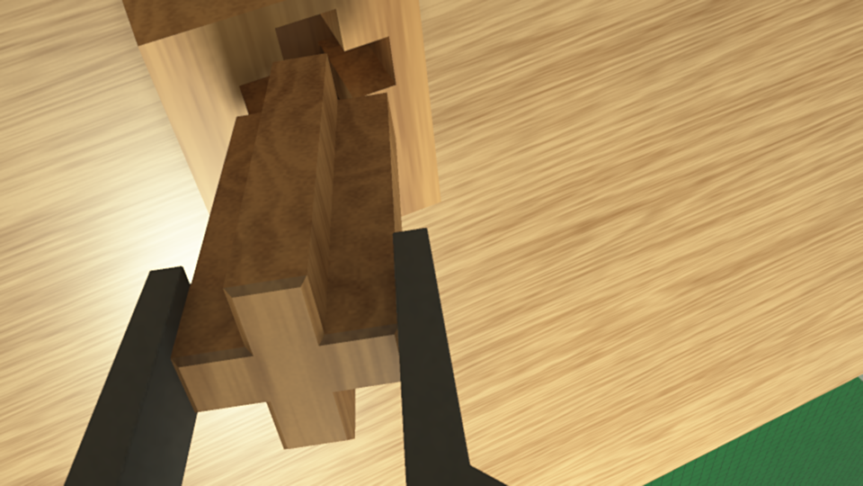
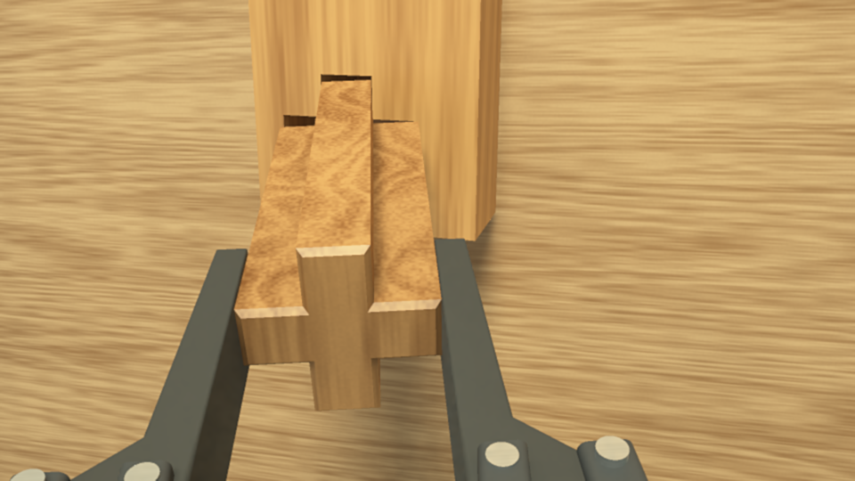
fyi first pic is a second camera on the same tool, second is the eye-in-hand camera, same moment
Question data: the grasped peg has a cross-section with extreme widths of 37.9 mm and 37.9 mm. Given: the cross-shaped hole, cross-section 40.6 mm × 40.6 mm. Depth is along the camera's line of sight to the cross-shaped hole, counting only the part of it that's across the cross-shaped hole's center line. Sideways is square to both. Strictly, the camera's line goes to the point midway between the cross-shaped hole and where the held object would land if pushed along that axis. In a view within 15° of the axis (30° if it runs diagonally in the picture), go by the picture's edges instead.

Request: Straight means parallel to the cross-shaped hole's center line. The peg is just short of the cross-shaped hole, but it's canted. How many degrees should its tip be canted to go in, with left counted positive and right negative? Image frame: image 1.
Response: +15°
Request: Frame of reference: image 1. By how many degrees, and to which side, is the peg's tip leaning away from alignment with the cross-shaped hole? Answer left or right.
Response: 15 degrees, right
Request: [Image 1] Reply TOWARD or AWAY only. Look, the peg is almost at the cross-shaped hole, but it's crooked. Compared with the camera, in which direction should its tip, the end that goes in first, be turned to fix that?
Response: TOWARD
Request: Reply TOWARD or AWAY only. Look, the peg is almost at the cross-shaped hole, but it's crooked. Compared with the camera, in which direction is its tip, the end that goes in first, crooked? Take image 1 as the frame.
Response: AWAY
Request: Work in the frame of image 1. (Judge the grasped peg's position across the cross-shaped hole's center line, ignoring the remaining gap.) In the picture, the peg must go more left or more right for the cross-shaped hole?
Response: More right
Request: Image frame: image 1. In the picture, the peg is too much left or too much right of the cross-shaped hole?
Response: Too much left
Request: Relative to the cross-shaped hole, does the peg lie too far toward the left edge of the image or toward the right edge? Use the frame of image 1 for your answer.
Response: It lies too far toward the left edge.
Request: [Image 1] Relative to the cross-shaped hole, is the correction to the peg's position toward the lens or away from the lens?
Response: Toward the lens
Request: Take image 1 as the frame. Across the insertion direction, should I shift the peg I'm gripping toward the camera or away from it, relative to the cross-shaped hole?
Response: I should shift it toward the camera.
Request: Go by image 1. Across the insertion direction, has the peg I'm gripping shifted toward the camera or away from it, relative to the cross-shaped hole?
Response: It has shifted away from the camera.
